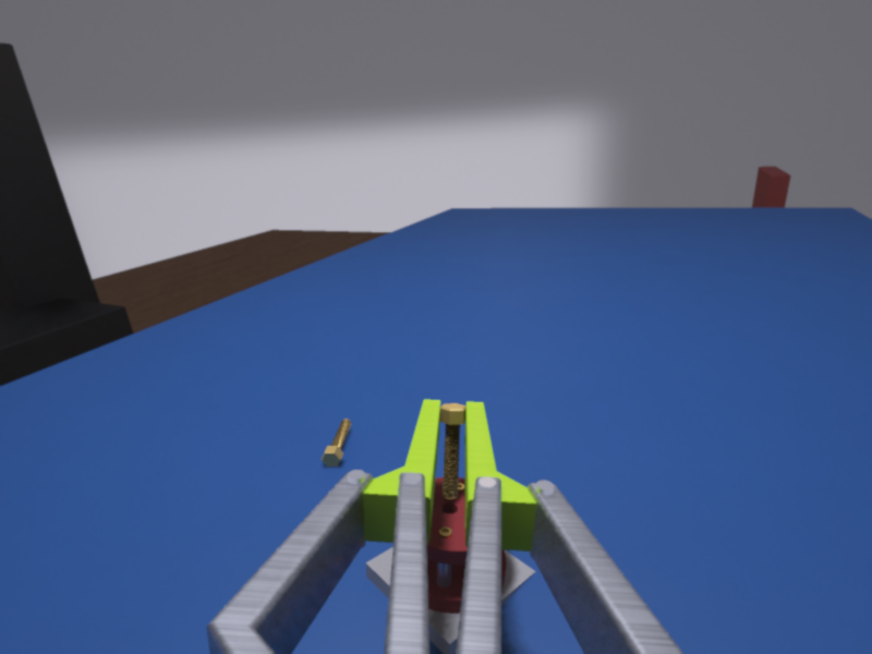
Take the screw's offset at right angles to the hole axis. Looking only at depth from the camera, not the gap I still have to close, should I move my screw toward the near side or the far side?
Toward the near side.

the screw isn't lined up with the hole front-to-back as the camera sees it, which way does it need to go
forward, toward the camera

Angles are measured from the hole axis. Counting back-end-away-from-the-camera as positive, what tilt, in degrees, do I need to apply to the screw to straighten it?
-12 degrees

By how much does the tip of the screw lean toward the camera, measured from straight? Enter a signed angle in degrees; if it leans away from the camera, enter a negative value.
12°
